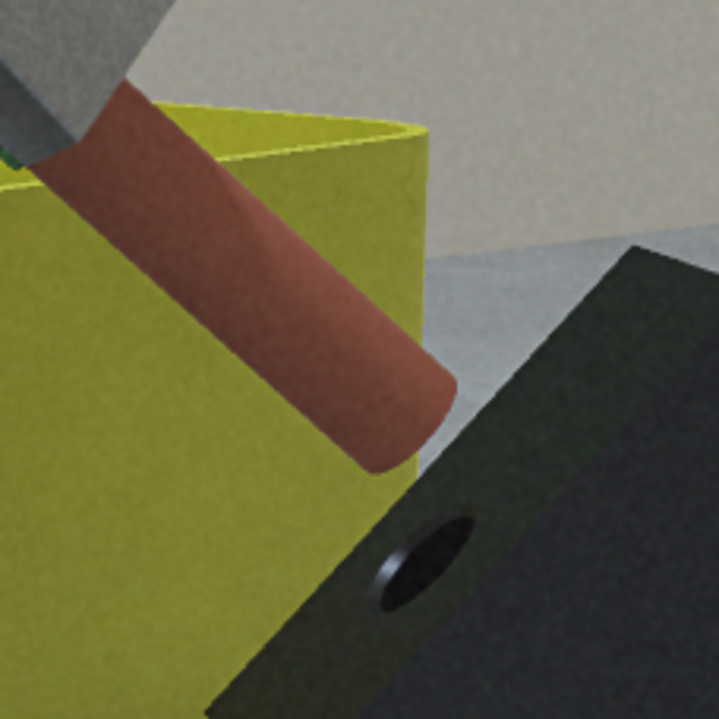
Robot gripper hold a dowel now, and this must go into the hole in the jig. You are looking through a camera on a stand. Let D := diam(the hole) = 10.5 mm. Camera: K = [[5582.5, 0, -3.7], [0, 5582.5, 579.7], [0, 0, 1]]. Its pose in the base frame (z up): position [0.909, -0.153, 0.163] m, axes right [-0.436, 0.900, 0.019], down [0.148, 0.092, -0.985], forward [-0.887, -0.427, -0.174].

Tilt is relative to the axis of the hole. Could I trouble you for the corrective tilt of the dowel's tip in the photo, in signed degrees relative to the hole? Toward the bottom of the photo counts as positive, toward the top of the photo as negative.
+2.2°
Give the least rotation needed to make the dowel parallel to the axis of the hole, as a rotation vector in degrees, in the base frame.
[0, -4, -3]
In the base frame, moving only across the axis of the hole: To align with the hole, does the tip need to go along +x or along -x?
-x
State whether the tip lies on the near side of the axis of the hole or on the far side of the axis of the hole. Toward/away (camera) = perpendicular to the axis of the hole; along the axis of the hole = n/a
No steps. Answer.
Near side
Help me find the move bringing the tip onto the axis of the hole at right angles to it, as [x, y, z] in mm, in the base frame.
[-6.7, -10.7, -4.4]
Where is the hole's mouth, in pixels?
(421, 558)
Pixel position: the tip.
(409, 423)
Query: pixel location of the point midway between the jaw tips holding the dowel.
(40, 100)
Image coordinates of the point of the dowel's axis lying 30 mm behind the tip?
(142, 183)
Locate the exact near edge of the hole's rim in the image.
(436, 574)
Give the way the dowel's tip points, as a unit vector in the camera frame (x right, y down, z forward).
[0.71, 0.61, 0.35]
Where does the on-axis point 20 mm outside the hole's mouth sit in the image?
(253, 396)
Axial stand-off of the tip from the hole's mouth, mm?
13 mm
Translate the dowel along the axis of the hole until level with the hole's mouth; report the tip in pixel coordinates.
(517, 529)
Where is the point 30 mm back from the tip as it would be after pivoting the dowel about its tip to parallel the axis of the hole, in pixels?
(147, 167)
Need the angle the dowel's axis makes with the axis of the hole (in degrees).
4.4 deg
